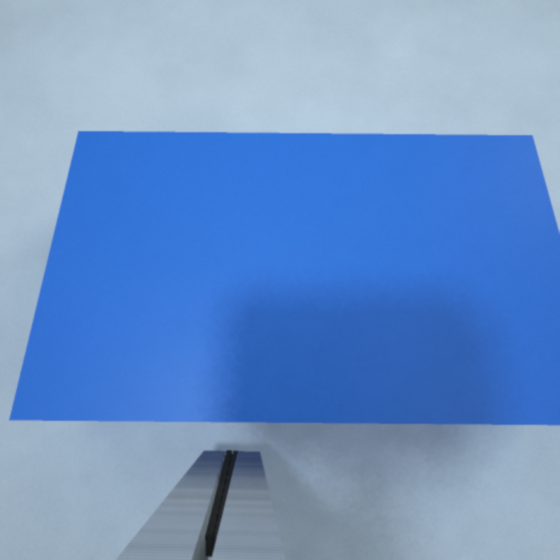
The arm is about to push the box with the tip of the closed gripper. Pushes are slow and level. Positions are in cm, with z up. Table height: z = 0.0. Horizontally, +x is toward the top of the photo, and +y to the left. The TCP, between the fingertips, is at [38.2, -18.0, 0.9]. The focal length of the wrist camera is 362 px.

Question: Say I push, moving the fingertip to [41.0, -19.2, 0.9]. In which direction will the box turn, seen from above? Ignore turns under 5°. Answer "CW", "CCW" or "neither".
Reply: neither

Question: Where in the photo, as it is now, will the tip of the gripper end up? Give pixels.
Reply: [273, 355]
